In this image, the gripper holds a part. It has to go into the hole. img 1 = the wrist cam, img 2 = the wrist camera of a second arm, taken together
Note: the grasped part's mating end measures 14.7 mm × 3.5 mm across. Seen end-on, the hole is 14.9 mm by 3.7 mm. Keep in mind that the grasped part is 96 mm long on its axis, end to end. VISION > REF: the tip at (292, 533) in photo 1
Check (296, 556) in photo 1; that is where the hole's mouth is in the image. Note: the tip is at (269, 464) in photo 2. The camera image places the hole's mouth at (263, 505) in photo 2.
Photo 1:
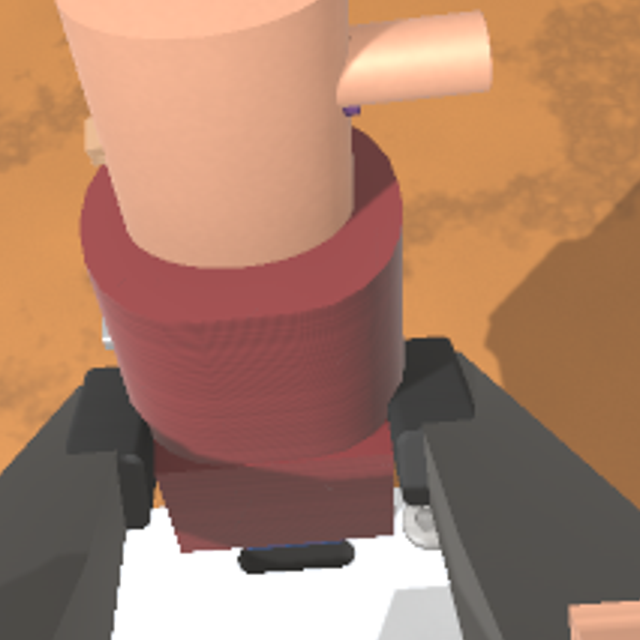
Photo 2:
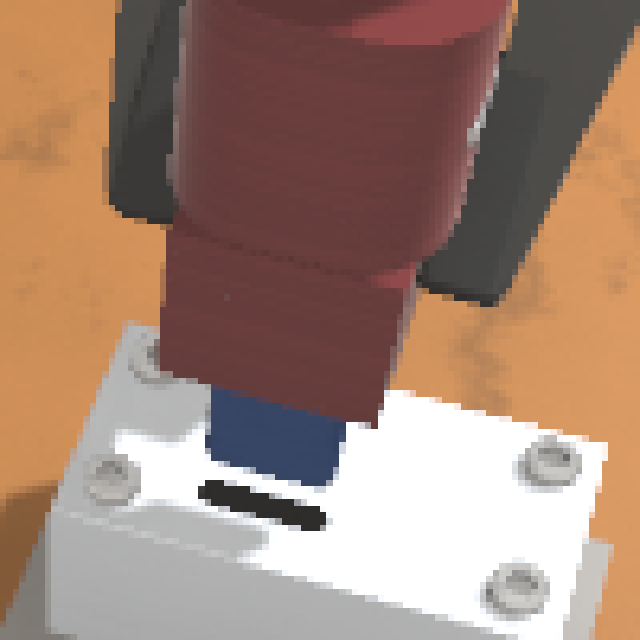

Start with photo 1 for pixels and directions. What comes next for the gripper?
It's lined up and straight, so slide it straight in.
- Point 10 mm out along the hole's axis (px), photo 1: (291, 524)
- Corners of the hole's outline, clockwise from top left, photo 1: (237, 547), (353, 537), (356, 566), (239, 575)
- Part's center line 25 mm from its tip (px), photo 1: (277, 440)
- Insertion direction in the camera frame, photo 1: [0.14, 0.64, 0.75]
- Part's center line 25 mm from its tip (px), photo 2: (295, 306)
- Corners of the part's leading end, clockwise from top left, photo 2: (213, 436), (334, 469), (327, 492), (204, 459)
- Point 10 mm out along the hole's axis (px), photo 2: (272, 449)
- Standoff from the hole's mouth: 7.4 mm
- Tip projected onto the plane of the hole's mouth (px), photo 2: (263, 505)
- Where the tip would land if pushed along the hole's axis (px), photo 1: (296, 556)
